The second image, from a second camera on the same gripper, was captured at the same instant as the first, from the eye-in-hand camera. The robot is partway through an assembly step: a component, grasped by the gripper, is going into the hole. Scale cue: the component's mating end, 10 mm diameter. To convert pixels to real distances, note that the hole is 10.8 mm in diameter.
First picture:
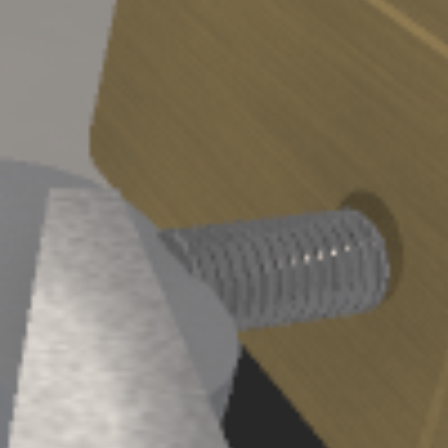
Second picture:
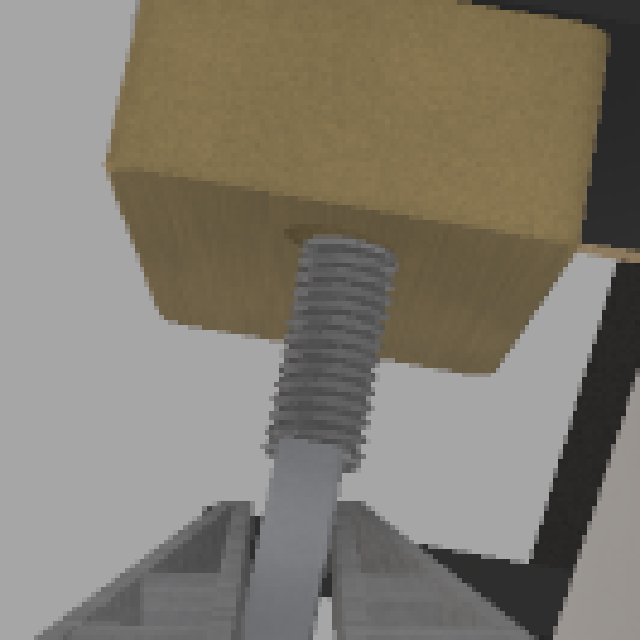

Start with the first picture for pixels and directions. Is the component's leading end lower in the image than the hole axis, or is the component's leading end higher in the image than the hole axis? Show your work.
Leading end at x=357, y=260, hole at x=366, y=246
Gap along the axis ≈ 0.7 mm
Pushed straight in, it lands at x=363, y=259
Its miss has a component of 12.3 px toward the bottom of the picture
Scale that way ≈ 10.72 px/mm
Offset = 12.3 / 10.72 = 1.1 mm
So: Lower

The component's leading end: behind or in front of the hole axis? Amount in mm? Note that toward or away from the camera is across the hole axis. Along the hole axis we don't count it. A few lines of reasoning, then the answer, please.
The first picture: leading end at x=357, y=260, hole at x=366, y=246
The second picture: leading end at x=350, y=250, hole at x=337, y=242
Let g be the gap along the axis, d the offset away from the first picture's camera, and s the offset downward in the first picture
s ≈ 1.1 mm
In the first picture it looks 1.1 mm out along the axis: 0.8 g + 0.6 d = 1.1
In the second picture it looks 1.4 mm across the axis (right is positive): 0.62 d + 0.79 s = 1.4
Solving: g = 0.7 mm, d = 0.9 mm
So: Behind, 0.9 mm

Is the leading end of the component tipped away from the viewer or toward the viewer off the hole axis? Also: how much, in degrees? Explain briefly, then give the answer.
If it were straight, the component would be seen about 53° from end-on
It's seen about 52° from end-on
Its rear end leans 53 - 52 = 1° toward the viewer, so its leading end points away from the viewer
So: Away, 1 degree

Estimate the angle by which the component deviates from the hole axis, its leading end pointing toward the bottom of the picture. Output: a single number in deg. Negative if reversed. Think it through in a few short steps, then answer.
Leading end at x=357, y=260
30 mm back along its center line: x=88, y=294
If it were straight, that would be at x=82, y=289
The difference has a component of 6.2 px toward the bottom of the picture
At about 11.75 px/mm, that's 6.2 / 11.75 = 0.5 mm
Its rear end leans asin(0.5 / 30) = 1° that way, so its leading end points toward the top of the picture
So: -1
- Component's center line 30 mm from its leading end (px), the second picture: x=296, y=544
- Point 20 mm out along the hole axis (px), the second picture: x=302, y=435
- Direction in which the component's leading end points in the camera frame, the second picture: [0.18, -0.95, 0.25]
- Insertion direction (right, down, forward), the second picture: [0.17, -0.96, 0.22]
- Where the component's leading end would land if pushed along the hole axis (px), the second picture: x=351, y=244

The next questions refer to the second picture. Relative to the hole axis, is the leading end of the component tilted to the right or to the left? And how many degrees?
0 degrees
